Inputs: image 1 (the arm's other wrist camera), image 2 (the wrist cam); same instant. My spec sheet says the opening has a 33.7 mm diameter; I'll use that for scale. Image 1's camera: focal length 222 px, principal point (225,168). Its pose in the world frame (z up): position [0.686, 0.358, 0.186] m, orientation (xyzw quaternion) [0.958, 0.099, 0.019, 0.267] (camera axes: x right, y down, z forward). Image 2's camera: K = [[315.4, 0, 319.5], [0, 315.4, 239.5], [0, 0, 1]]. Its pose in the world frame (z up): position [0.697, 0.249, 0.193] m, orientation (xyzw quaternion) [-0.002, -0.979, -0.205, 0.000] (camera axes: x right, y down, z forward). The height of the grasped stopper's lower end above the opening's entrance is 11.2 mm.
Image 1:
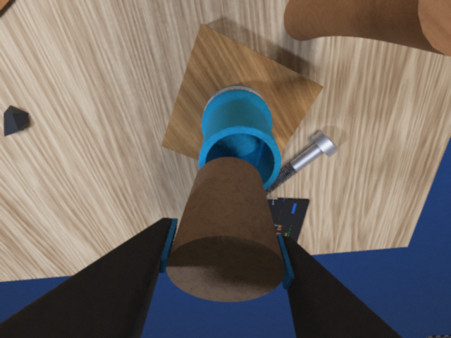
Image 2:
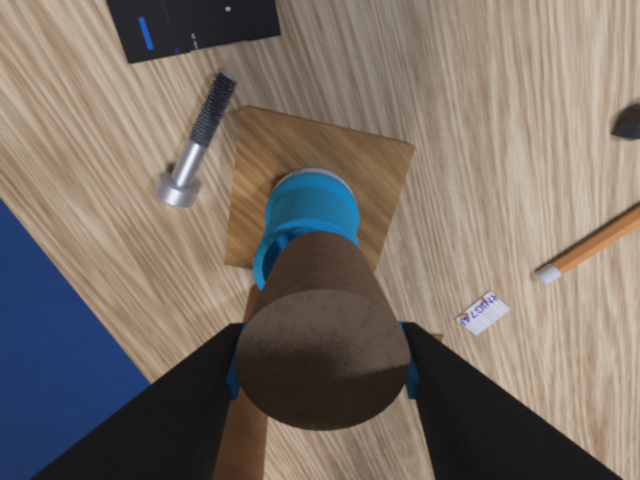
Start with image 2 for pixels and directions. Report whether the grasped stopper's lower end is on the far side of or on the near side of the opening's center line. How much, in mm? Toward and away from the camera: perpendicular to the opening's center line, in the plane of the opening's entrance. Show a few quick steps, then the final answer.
Image 2: leading end at (321,274), opening at (308,271)
Image 1: leading end at (228,185), opening at (239,165)
Let g be the gap along the axis, d the offset away from image 2's camera, and s the offset to the right in image 2
s ≈ 4.4 mm
In image 2 it looks 0.9 mm out along the axis: 0.49 g + 0.87 d - 0.03 s = 0.9
In image 1 it looks 8.5 mm out along the axis: 0.5 g - 0.81 d - 0.28 s = 8.5
Solving: g = 11.2 mm, d = -5.1 mm
=> Near side, 5.1 mm

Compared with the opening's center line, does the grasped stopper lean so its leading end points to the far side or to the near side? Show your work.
Leading end at (321,274)
30 mm back along its center line: (322,331)
If it were straight, that would be at (321,338)
The difference has a component of 6.9 px to the near side
At about 3.36 px/mm, that's 6.9 / 3.36 = 2.1 mm
Its back end leans asin(2.1 / 30) = 4° that way, so its leading end points to the far side
=> Far side

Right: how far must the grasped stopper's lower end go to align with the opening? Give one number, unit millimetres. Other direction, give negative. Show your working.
Leading end at (321,274), opening at (308,271)
Gap along the axis ≈ 11.2 mm
Pushed straight in, it lands at (320,259)
Its miss has a component of 12.2 px right
Scale that way ≈ 2.77 px/mm
Offset = 12.2 / 2.77 = 4.4 mm
=> -4.4

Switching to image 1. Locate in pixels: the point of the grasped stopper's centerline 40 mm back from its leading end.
(225,268)

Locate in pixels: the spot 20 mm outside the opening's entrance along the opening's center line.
(241,190)

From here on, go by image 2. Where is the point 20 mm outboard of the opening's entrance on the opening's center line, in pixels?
(306,303)

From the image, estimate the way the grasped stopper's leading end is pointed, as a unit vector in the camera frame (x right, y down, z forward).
[0.00, -0.34, 0.94]

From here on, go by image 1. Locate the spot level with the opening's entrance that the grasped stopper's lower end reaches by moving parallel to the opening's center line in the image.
(228,172)
